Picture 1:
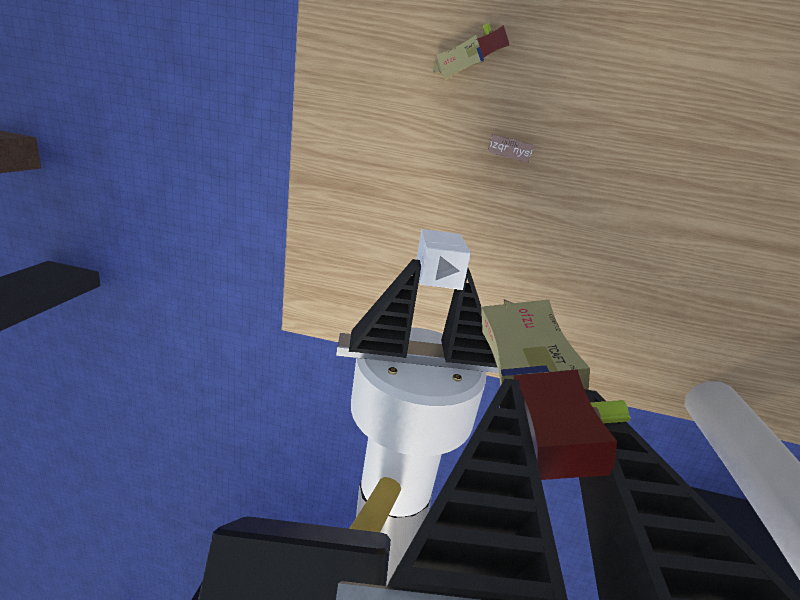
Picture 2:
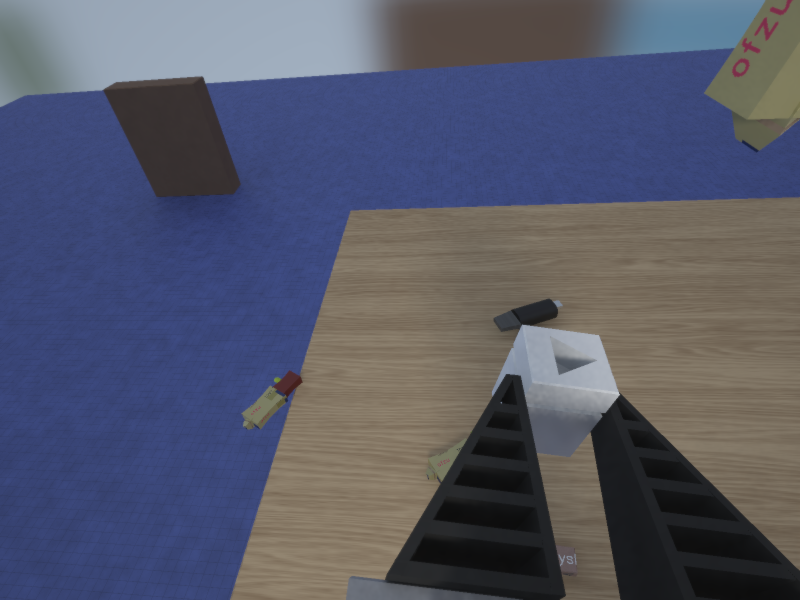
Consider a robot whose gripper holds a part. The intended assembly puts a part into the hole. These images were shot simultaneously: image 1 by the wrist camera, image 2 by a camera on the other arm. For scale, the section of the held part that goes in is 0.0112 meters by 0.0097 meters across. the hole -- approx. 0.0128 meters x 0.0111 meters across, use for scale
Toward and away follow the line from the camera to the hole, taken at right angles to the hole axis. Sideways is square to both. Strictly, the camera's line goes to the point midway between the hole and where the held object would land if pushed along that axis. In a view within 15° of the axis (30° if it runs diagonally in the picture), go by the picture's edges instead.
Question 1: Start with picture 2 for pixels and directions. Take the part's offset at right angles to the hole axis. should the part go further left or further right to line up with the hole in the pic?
further left

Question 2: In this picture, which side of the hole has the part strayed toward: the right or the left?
It has strayed toward the right.

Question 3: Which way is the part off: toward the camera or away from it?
Away from the camera, 15.7 mm.

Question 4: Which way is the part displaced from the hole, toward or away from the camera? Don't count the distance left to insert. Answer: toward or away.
away

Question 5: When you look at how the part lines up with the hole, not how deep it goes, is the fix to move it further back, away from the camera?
No

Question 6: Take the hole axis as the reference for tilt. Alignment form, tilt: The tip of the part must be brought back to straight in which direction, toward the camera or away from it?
The tip must be brought back 4° toward the camera.

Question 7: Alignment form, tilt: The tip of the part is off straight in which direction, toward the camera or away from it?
The tip is off straight by 4° away from the camera.

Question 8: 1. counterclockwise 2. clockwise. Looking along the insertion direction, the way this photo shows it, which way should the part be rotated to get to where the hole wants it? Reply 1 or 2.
2
